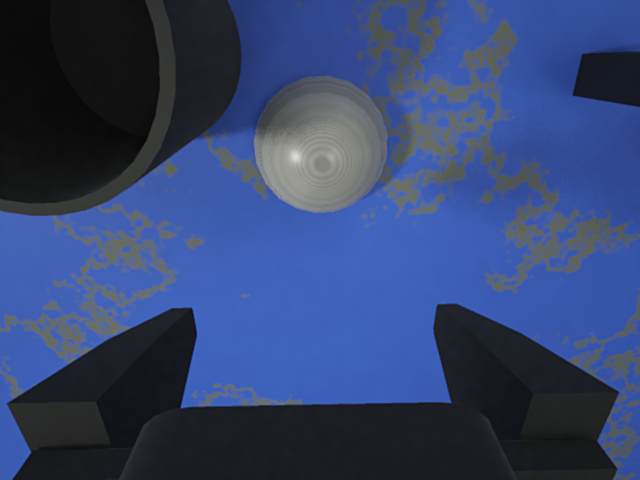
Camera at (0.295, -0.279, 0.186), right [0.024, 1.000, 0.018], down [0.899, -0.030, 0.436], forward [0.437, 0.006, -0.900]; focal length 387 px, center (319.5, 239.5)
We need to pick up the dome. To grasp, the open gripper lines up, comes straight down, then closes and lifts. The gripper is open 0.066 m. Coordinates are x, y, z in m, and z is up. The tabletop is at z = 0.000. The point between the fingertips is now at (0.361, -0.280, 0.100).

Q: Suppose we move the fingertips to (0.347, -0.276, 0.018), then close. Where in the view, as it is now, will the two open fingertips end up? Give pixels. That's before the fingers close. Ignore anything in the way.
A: (248, 181) and (395, 179)

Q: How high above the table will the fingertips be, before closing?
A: 0.018 m

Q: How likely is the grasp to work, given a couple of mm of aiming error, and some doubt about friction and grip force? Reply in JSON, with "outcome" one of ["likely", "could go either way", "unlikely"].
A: {"outcome": "could go either way"}
